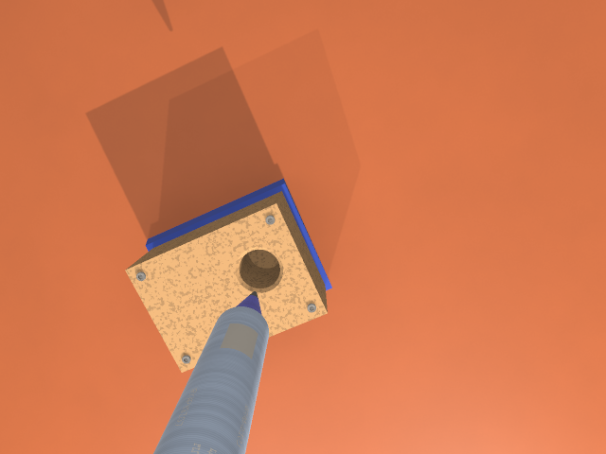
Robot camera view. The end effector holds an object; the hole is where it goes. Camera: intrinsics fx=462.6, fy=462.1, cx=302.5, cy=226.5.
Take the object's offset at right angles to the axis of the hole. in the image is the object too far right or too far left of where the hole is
too far right
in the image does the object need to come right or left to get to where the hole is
left
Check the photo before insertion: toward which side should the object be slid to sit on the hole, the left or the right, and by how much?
The left, 1 mm
